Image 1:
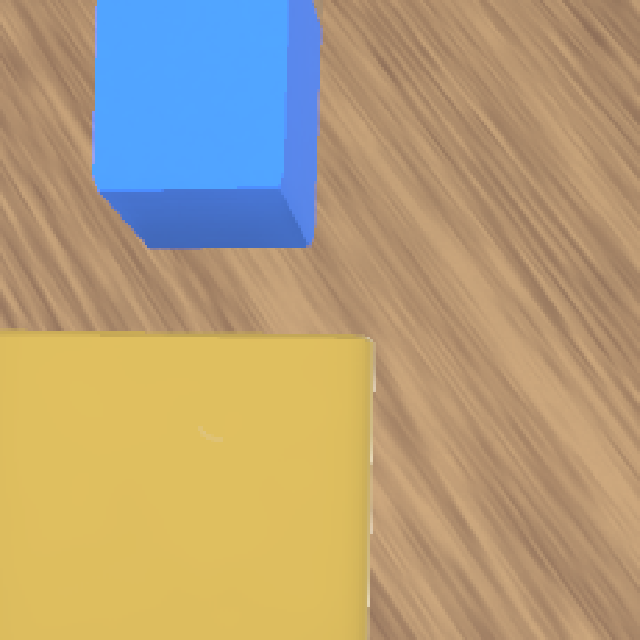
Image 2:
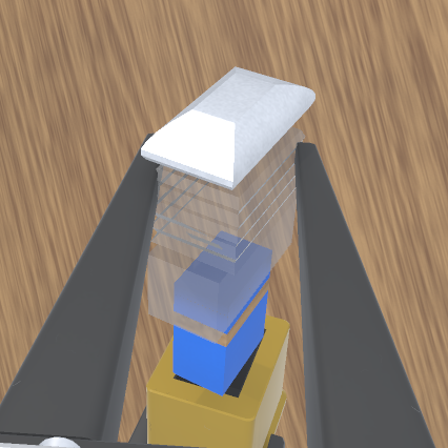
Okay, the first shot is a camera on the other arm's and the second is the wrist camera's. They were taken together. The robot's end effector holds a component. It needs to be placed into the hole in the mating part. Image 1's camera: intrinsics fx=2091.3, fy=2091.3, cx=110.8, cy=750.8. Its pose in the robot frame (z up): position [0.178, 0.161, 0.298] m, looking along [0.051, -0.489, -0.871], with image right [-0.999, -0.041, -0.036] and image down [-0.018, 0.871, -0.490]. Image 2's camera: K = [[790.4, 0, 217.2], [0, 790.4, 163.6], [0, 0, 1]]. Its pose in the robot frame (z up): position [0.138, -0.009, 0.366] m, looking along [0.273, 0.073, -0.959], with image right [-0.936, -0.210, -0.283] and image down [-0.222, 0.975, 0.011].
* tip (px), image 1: (209, 220)
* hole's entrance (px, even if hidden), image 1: (174, 371)
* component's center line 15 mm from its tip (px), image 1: (215, 15)
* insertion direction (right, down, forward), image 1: [-0.02, 1.00, 0.02]
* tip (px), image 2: (219, 356)
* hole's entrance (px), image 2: (221, 352)
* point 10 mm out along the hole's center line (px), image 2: (223, 325)
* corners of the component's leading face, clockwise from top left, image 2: (216, 321), (260, 340), (222, 396), (175, 373)
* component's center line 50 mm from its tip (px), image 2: (229, 190)
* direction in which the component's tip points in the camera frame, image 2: [-0.04, 0.82, 0.57]
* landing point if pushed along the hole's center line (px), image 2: (217, 383)
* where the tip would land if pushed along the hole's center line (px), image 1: (207, 350)
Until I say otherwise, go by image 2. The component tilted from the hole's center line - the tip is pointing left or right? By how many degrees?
0°
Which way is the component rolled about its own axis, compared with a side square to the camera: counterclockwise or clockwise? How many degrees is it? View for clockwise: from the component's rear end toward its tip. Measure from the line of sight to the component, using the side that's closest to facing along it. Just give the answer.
clockwise, 26°
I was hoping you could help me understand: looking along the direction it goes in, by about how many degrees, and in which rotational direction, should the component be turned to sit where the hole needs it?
10° counterclockwise
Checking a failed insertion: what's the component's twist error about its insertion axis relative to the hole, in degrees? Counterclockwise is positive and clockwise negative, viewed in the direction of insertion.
-10°
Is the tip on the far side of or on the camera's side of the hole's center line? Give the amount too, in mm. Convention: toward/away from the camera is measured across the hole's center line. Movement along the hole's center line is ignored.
camera's side, 10 mm
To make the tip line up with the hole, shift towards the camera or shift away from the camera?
away
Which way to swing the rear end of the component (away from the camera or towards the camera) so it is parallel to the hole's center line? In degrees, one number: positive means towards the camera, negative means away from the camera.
-1
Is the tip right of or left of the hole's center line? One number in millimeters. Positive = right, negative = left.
-1
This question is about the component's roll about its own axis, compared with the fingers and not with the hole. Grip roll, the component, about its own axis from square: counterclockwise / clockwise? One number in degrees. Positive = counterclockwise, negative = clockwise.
-26
